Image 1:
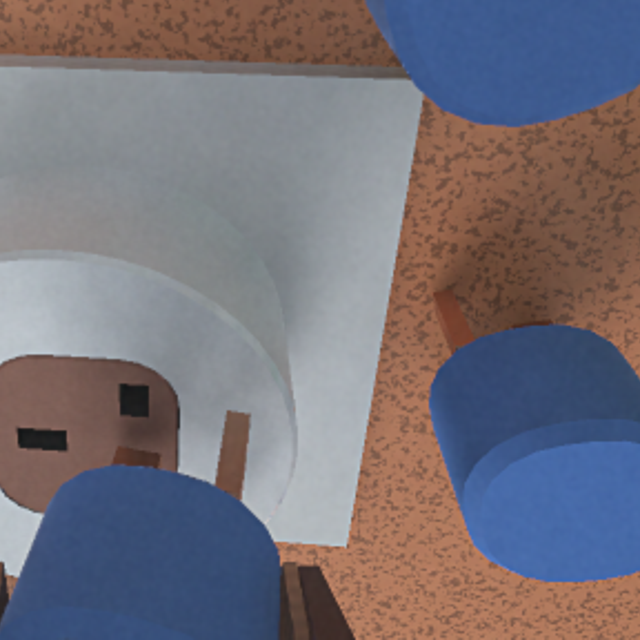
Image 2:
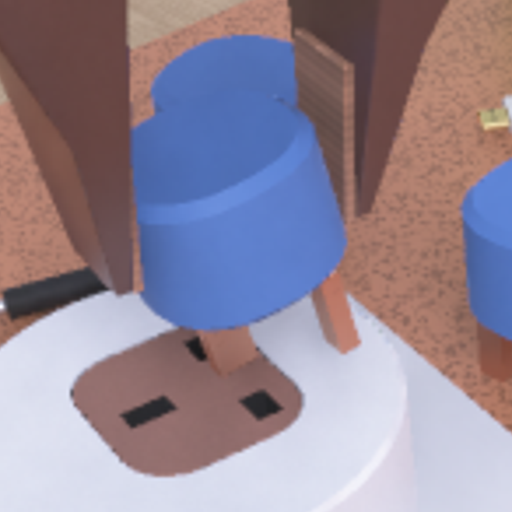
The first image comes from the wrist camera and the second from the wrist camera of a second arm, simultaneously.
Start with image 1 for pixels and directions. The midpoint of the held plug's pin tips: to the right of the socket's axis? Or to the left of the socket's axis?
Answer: right
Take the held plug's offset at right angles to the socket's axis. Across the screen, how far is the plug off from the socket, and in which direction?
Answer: 18.0 mm to the right
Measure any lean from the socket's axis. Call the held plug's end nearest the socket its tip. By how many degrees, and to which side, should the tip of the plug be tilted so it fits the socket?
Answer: 8.1° to the left
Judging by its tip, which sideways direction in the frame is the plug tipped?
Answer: Right
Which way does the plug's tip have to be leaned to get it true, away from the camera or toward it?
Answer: Toward
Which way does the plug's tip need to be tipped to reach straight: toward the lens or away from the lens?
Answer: Toward the lens, by 2.9°.
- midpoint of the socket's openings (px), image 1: (82, 442)
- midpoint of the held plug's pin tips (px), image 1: (180, 464)
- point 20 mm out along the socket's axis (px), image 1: (62, 545)
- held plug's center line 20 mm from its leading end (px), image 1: (158, 565)
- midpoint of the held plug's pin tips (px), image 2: (270, 344)
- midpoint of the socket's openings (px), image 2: (185, 395)
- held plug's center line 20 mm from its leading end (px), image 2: (239, 257)
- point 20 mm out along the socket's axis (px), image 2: (167, 305)
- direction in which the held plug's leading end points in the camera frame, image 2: [0.24, 0.75, 0.61]
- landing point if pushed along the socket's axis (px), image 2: (272, 357)
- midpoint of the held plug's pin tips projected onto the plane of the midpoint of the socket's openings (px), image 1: (181, 450)
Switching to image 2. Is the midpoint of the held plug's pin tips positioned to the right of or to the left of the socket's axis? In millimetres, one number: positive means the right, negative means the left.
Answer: 16.8
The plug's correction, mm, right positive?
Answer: -16.8 mm
